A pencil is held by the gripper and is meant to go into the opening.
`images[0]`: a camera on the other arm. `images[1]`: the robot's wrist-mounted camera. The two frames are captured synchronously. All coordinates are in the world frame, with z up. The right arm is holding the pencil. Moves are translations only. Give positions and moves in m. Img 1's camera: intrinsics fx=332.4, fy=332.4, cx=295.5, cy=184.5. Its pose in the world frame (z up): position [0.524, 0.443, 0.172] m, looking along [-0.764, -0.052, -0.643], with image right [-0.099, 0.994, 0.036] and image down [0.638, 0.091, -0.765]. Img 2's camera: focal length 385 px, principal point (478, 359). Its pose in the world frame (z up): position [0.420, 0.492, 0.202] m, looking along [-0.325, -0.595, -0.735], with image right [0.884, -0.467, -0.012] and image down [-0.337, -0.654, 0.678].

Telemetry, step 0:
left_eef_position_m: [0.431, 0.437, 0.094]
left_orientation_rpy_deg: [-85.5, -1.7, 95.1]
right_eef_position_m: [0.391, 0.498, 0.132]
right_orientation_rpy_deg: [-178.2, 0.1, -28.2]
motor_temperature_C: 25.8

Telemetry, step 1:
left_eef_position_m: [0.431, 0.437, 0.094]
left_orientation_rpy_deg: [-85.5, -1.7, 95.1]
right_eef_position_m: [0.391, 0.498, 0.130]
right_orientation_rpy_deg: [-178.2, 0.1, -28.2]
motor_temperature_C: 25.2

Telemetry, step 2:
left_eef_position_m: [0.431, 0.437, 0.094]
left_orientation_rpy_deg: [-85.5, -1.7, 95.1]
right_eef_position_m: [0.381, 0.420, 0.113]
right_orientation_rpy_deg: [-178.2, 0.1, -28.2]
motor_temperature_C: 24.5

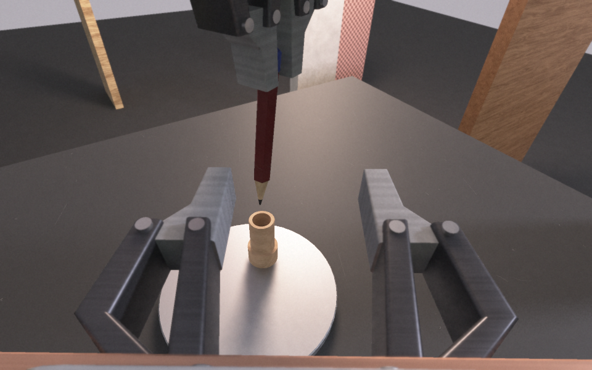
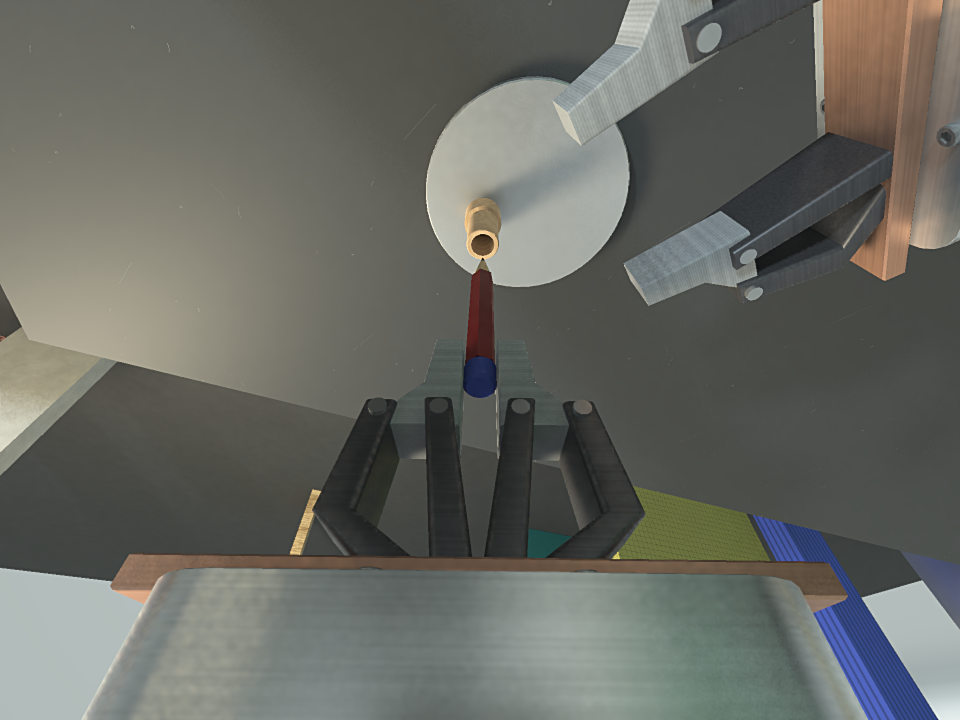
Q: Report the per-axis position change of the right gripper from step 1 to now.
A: [-0.010, -0.078, -0.017]
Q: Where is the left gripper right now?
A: [0.431, 0.437, 0.094]
